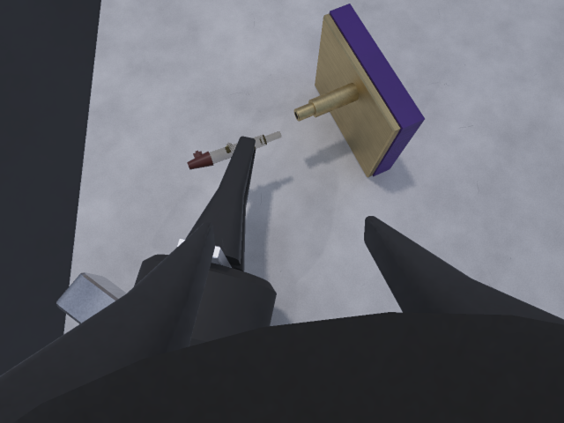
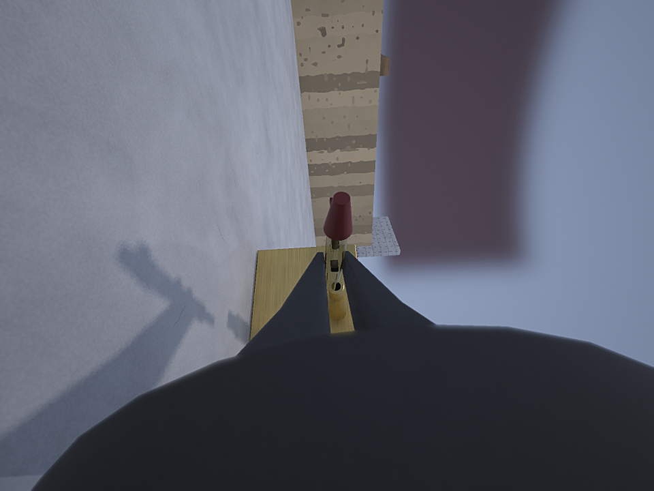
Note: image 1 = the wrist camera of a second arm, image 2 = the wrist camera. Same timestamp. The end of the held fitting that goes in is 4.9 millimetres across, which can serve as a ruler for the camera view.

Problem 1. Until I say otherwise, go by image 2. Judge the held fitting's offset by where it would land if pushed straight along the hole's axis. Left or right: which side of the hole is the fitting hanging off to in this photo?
left

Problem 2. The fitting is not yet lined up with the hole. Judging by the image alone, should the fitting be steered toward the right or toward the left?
Toward the right

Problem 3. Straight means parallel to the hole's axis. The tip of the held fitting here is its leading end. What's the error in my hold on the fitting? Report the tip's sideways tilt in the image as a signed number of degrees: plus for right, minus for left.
-5°

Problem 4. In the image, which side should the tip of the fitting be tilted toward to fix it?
Right

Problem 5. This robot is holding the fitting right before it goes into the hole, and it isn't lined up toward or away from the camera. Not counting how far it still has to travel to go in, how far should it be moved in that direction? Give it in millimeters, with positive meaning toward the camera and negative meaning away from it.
-7.4 mm

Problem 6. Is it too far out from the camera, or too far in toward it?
Too far in toward the camera, 7.4 mm.

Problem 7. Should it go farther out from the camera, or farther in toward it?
Farther out from the camera, 7.4 mm.
